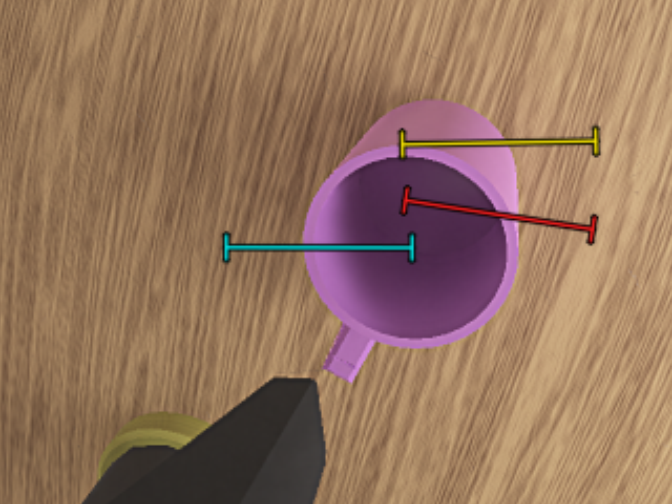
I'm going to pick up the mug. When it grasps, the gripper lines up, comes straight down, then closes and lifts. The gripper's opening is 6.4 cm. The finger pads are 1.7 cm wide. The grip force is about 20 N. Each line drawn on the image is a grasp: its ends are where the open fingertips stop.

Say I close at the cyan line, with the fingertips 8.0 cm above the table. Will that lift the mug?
Yes
